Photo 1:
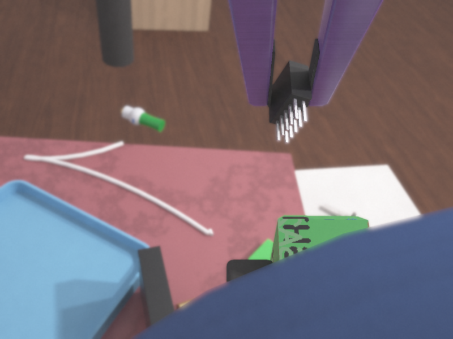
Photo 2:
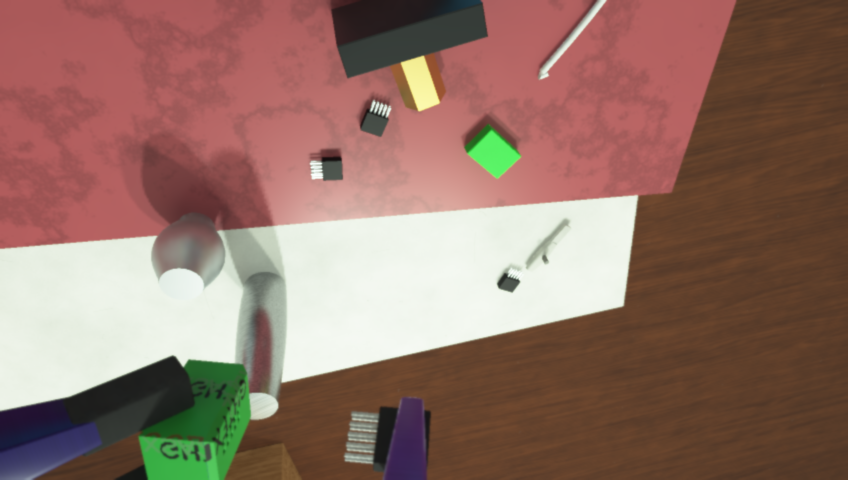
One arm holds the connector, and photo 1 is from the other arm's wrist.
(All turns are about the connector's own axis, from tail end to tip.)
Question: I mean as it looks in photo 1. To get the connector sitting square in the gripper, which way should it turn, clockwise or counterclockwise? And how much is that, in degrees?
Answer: 22° counterclockwise

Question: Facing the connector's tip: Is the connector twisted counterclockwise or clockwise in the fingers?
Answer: Clockwise

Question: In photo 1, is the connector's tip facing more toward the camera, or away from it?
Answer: Toward
